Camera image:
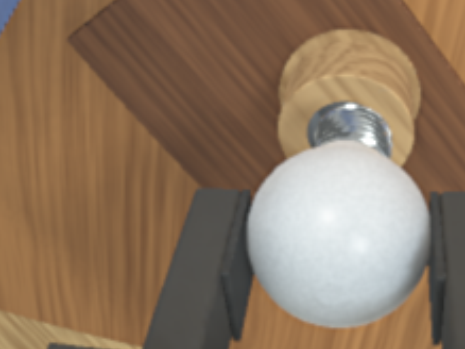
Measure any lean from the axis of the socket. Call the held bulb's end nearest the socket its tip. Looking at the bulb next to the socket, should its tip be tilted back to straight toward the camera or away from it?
Its tip should be tilted back toward the camera.
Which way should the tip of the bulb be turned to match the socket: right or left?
Left
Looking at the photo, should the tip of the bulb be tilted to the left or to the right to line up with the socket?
To the left.
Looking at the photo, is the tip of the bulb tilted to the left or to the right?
To the right.
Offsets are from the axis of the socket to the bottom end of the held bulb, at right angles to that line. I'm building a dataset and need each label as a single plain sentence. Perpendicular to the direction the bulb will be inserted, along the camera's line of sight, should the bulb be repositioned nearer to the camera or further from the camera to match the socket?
It should be repositioned further from the camera.
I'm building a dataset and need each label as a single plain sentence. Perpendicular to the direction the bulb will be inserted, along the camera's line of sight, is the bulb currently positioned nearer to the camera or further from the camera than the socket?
It is positioned nearer to the camera.
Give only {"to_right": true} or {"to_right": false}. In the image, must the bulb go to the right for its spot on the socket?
{"to_right": false}
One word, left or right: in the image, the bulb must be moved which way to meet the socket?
left
